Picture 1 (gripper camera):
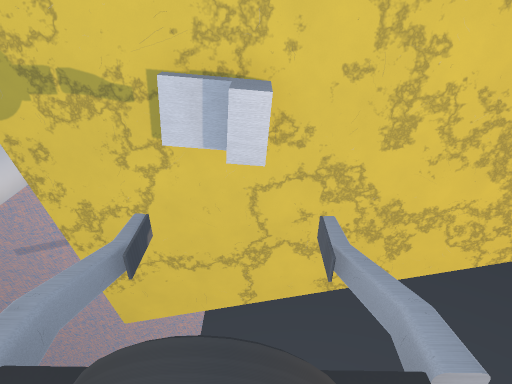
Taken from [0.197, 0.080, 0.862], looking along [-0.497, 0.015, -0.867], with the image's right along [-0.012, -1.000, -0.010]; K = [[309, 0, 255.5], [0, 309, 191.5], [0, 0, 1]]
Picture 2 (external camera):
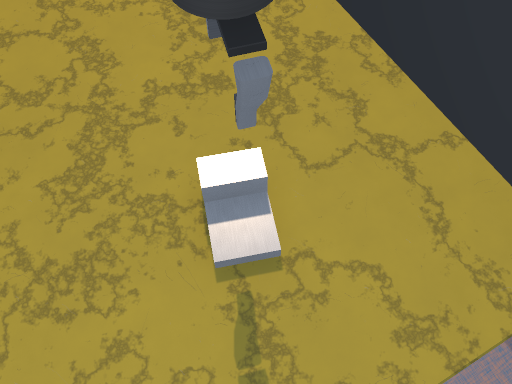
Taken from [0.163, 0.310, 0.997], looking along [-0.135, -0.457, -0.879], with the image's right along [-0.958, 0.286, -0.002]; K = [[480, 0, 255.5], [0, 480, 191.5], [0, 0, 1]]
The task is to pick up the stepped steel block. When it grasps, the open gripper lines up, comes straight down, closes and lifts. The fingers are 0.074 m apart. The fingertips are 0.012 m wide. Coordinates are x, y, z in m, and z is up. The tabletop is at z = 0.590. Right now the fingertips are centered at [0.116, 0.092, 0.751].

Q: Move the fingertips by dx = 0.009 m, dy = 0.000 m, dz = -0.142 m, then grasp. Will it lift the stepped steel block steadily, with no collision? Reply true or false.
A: true

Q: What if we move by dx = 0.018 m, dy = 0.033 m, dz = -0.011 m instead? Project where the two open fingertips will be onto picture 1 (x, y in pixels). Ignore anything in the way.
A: [77, 176] and [243, 178]

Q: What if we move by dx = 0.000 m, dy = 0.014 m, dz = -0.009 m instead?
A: [126, 213] and [284, 215]

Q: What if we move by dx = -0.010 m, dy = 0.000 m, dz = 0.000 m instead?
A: [154, 242] and [316, 244]

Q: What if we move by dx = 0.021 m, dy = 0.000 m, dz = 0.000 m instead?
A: [141, 183] and [322, 185]

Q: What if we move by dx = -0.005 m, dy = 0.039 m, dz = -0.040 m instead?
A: [106, 191] and [237, 192]

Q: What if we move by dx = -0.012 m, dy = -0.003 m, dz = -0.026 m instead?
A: [174, 213] and [313, 215]

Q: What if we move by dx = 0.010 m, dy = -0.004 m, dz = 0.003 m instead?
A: [154, 210] and [332, 212]

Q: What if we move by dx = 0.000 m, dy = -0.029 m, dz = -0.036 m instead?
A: [225, 185] and [362, 187]
